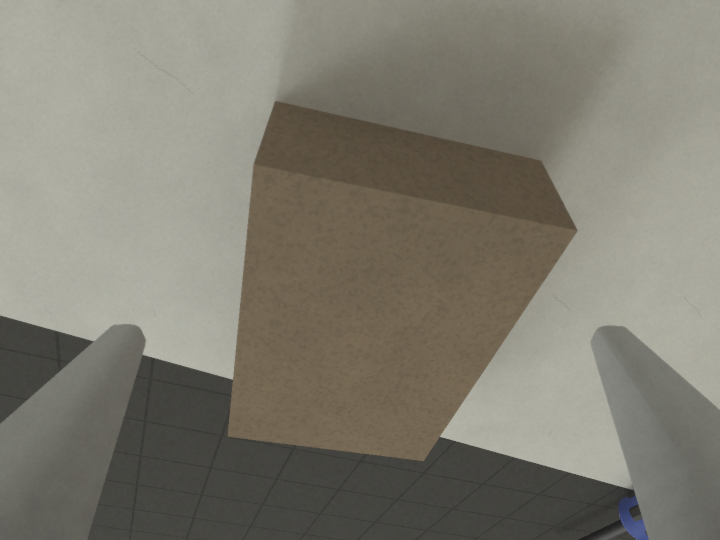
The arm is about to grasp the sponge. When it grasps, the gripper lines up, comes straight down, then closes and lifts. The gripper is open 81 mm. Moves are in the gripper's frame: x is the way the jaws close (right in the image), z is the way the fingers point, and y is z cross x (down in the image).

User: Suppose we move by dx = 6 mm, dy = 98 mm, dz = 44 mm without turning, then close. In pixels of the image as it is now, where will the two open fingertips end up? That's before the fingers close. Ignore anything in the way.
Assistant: (275, 412) and (487, 413)

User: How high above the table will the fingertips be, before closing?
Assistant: 13 mm

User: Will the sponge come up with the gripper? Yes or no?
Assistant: No
